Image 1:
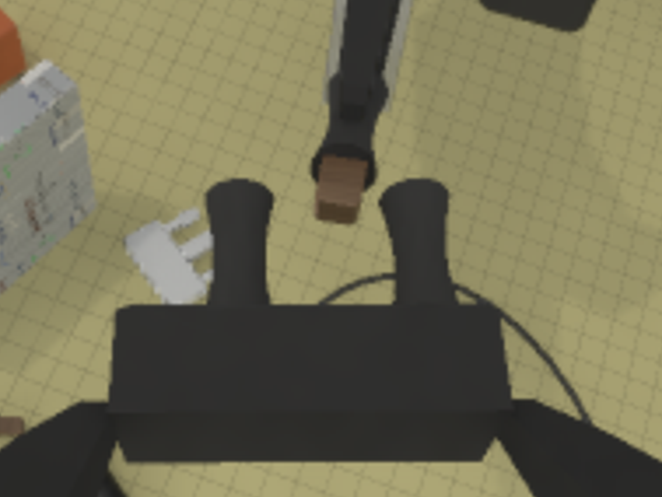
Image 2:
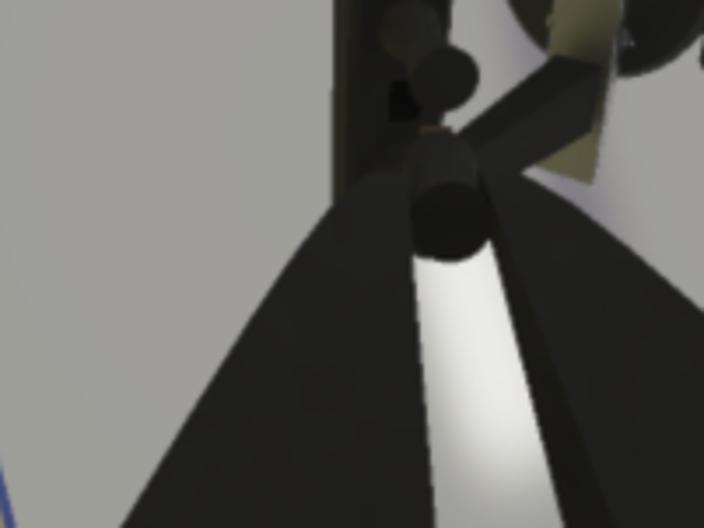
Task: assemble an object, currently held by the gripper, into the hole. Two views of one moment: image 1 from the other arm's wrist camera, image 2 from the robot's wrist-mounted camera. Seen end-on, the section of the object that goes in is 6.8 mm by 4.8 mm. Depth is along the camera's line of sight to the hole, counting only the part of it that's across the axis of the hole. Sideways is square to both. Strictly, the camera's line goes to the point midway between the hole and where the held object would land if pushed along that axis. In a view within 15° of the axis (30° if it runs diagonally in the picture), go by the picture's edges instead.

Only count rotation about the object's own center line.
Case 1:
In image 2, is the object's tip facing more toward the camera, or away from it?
away
